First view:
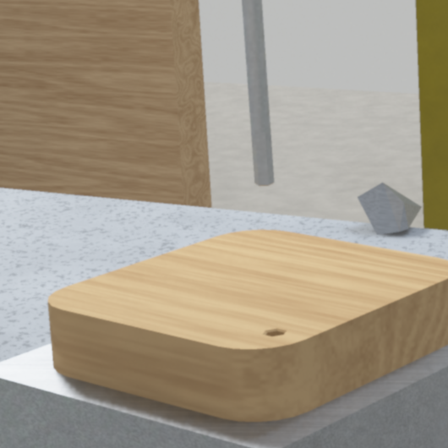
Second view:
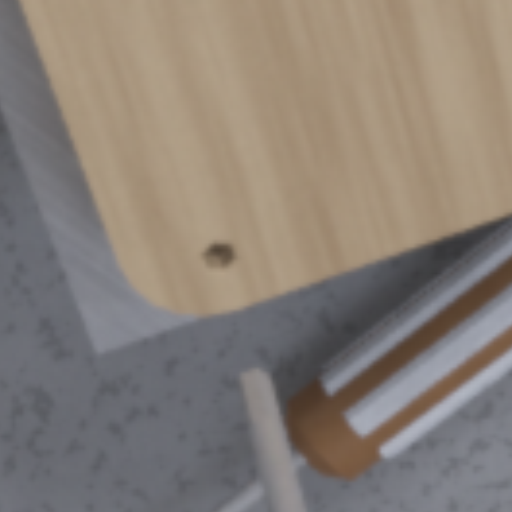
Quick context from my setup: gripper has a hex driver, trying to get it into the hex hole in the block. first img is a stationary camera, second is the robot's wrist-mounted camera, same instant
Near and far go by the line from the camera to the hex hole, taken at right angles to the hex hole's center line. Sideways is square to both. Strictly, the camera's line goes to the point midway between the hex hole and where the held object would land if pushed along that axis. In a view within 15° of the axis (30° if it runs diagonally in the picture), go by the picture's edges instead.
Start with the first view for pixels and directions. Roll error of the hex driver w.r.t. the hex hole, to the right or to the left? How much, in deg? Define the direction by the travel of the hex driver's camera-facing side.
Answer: left, 23°
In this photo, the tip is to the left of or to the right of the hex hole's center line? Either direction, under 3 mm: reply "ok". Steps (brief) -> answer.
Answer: Tip at [264, 184], hex hole at [274, 332]
Gap along the axis ≈ 28.3 mm
Pushed straight in, it lands at [273, 333]
Its miss has a component of 1.8 px to the left
Scale that way ≈ 5.45 px/mm
Offset = 1.8 / 5.45 = 0.3 mm
=> ok
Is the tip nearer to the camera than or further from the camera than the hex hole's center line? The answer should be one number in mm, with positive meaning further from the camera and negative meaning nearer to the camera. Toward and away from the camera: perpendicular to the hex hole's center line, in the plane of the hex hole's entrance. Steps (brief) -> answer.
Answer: The first view: tip at [264, 184], hex hole at [274, 332]
The second view: tip at [253, 380], hex hole at [219, 258]
Let g be the gap along the axis, d the offset away from the first view's camera, and s the offset to the right in the first view
s ≈ -0.3 mm
In the first view it looks 26.7 mm out along the axis: 0.95 g + 0.31 d = 26.7
In the second view it looks 13.7 mm out along the axis: 0.48 g - 0.6 d + 0.64 s = 13.7
Solving: g = 28.3 mm, d = -0.5 mm
=> -0.5
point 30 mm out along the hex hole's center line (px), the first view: [265, 174]
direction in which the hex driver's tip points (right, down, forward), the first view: [0.04, 0.97, 0.24]
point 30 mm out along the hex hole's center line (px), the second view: [261, 385]
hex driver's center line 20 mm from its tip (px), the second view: [280, 485]
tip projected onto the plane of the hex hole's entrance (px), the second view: [214, 260]
